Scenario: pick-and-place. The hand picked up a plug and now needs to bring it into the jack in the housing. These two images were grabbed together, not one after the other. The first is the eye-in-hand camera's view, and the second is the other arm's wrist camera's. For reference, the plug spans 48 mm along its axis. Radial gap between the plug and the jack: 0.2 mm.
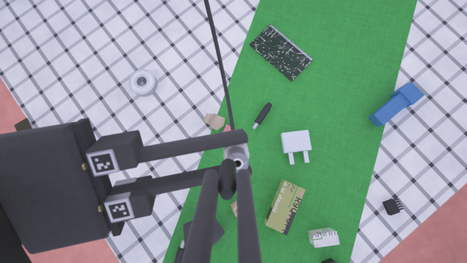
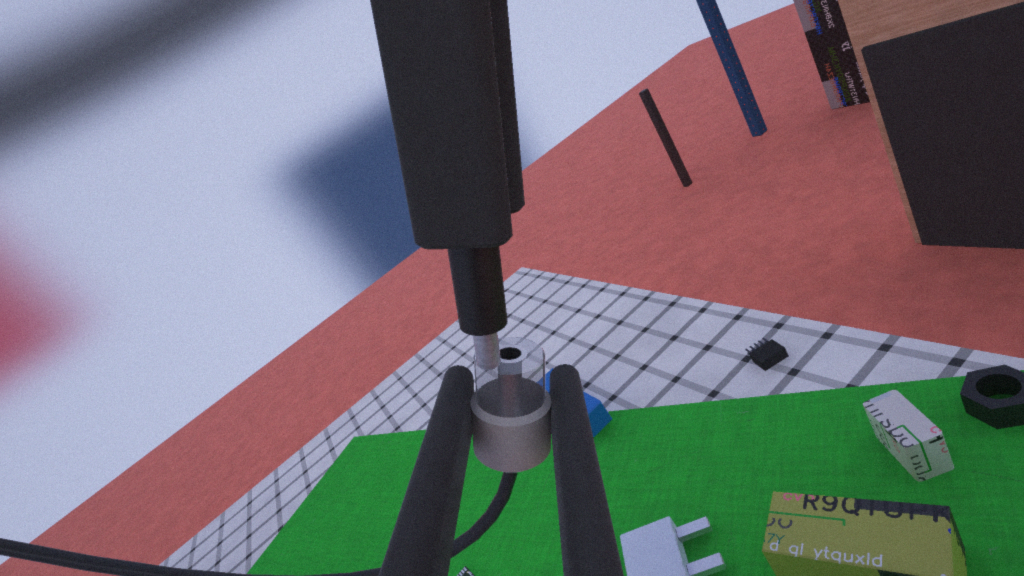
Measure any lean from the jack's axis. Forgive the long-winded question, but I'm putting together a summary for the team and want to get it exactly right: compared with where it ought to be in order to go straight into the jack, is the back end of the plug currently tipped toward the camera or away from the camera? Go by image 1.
Toward
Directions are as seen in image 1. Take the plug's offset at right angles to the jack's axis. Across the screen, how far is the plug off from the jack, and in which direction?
6 mm to the left
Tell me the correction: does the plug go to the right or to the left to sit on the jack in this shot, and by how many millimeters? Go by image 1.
To the right, 6 millimeters
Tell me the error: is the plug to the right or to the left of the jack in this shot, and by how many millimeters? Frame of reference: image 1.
To the left, 6 millimeters
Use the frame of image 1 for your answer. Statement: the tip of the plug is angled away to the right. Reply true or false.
true
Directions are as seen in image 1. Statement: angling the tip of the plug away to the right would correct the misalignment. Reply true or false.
false
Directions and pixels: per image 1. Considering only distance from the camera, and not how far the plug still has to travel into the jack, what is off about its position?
It is too close to the camera
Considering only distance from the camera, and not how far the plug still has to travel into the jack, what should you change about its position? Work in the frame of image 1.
Move it farther from the camera
